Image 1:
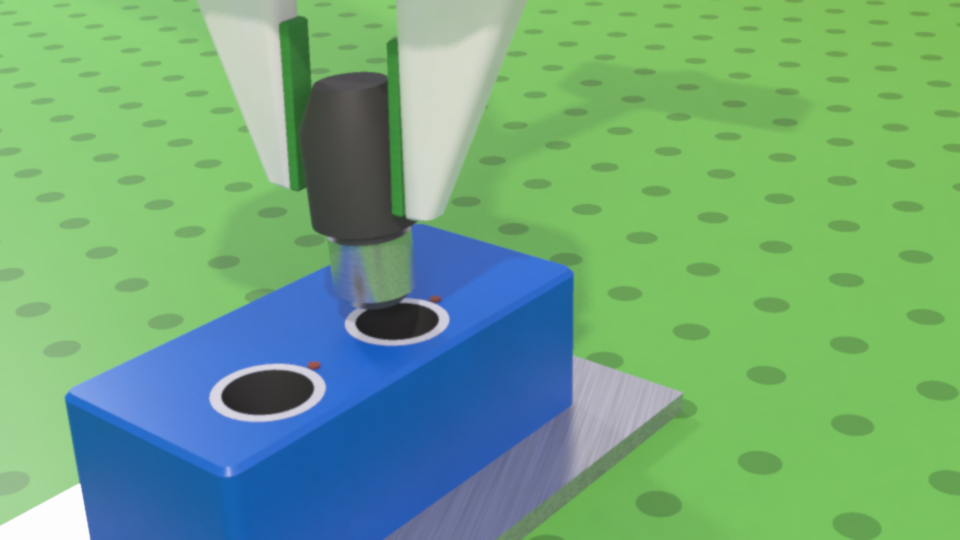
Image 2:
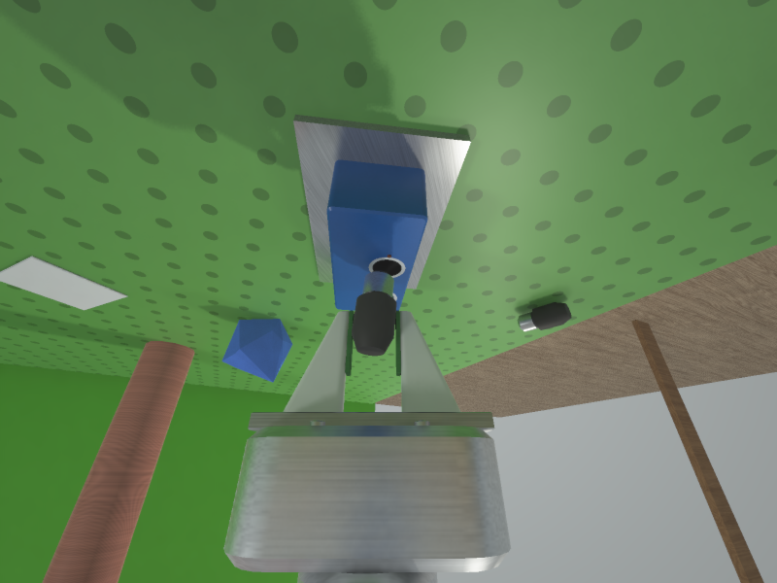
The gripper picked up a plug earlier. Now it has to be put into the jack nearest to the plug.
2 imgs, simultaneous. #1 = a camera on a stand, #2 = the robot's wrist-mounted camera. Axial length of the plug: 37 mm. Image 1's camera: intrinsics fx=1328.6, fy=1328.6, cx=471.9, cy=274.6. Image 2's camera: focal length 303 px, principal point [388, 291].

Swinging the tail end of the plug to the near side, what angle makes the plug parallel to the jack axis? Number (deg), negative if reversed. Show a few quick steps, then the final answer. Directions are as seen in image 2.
If it were straight, the plug would be seen about 57° from end-on
It's seen about 58° from end-on
Its tail end leans 58 - 57 = 1° to the far side, so its tip points to the near side
Answer: 1

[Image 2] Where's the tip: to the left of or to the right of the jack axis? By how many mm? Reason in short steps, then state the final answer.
Tip at [379, 276], jack at [387, 268]
Gap along the axis ≈ 4.0 mm
Pushed straight in, it lands at [380, 269]
Its miss has a component of 6.8 px left
Scale that way ≈ 2.1 px/mm
Offset = 6.8 / 2.1 = 3.2 mm
Answer: 3.2 mm left

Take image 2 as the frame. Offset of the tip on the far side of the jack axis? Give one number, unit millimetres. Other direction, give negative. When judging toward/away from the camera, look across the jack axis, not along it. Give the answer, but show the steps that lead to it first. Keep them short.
Image 2: tip at [379, 276], jack at [387, 268]
Image 1: tip at [377, 297], jack at [397, 321]
Let g be the gap along the axis, d the offset away from image 2's camera, and s the offset to the right in image 2
s ≈ -3.2 mm
In image 2 it looks 3.8 mm out along the axis: 0.82 g + 0.57 d + 0.01 s = 3.8
In image 1 it looks 4.1 mm out along the axis: 0.89 g - 0.35 d - 0.28 s = 4.1
Solving: g = 4.0 mm, d = 1.0 mm
Answer: 1.0

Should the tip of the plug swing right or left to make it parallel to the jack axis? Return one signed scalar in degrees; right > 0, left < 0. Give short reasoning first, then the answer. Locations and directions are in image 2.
Tip at [379, 276]
30 mm back along its center line: [372, 336]
If it were straight, that would be at [377, 336]
The difference has a component of 4.8 px left
At about 2.38 px/mm, that's 4.8 / 2.38 = 2.0 mm
Its tail end leans asin(2.0 / 30) = 4° that way, so its tip points right
Answer: -4
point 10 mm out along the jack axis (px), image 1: [394, 266]
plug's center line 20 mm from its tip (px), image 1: [362, 183]
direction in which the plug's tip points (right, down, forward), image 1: [0.08, 0.92, 0.39]
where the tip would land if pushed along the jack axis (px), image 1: [378, 318]

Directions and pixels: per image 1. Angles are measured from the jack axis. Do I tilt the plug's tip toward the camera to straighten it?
No.

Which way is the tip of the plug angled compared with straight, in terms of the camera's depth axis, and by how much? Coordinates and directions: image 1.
Toward the camera, 2°
